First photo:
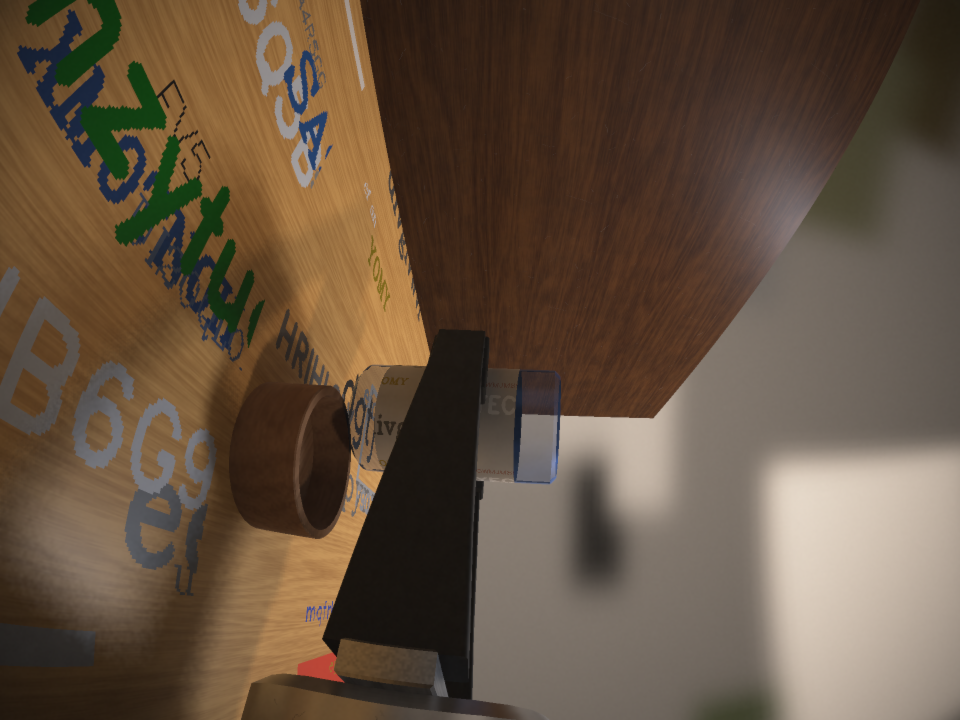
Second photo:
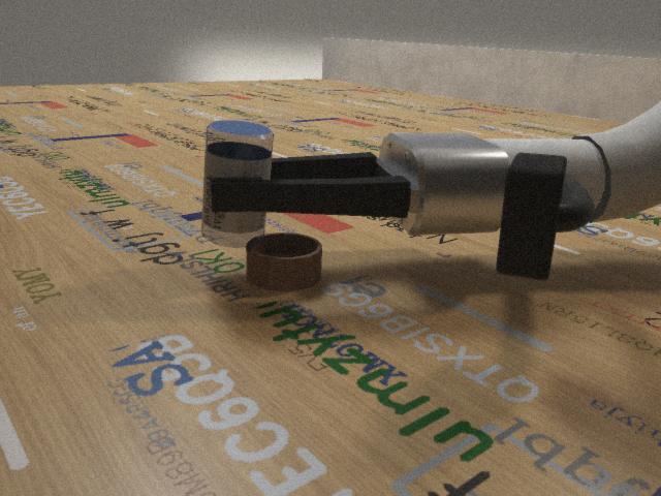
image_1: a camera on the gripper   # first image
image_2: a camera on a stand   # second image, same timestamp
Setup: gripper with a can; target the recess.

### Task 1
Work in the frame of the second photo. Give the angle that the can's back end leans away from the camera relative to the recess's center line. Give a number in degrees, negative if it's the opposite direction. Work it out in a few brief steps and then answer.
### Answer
If it were straight, the can would be seen about 70° from end-on
It's seen about 66° from end-on
Its back end leans 70 - 66 = 4° toward the camera, so its leading end points away from the camera
Answer: -4
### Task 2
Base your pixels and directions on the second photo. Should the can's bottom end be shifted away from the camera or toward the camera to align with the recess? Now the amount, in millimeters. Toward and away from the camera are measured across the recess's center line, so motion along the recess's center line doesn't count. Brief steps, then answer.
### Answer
The second photo: leading end at [232, 235], recess at [284, 244]
The first photo: leading end at [368, 417], recess at [327, 462]
Let g be the gap along the axis, d the offset away from the second photo's camera, and s the offset to the right in the second photo
s ≈ -32.3 mm
In the second photo it looks 5.2 mm out along the axis: 0.94 g + 0.35 d + 0.02 s = 5.2
In the first photo it looks -18.3 mm across the axis (down is positive): 0.72 d + 0.69 s = -18.3
Solving: g = 4.2 mm, d = 5.5 mm
Answer: 5.5 mm toward
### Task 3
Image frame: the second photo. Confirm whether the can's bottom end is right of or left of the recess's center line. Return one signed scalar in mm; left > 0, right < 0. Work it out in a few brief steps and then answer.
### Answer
Leading end at [232, 235], recess at [284, 244]
Gap along the axis ≈ 4.0 mm
Pushed straight in, it lands at [233, 241]
Its miss has a component of 51.4 px left
Scale that way ≈ 1.59 px/mm
Offset = 51.4 / 1.59 = 32.3 mm
Answer: +32.3
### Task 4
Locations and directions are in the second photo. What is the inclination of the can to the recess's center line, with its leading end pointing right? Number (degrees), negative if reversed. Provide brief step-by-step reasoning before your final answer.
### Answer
Leading end at [232, 235]
50 mm back along its center line: [238, 159]
If it were straight, that would be at [231, 157]
The difference has a component of 7.3 px right
At about 1.69 px/mm, that's 7.3 / 1.69 = 4.3 mm
Its back end leans asin(4.3 / 50) = 5° that way, so its leading end points left
Answer: -5
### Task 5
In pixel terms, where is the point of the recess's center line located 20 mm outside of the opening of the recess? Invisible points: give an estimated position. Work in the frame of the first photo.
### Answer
[388, 468]
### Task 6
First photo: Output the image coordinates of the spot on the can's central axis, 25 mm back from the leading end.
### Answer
[432, 421]
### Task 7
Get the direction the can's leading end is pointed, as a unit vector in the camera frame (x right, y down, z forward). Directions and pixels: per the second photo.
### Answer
[-0.13, 0.91, 0.40]
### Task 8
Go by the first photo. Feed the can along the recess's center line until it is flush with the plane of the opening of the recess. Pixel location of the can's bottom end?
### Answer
[357, 416]
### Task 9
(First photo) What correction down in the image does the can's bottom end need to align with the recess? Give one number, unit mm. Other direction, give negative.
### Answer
+16.6
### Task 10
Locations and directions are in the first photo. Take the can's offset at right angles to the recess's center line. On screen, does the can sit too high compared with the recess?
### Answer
Yes
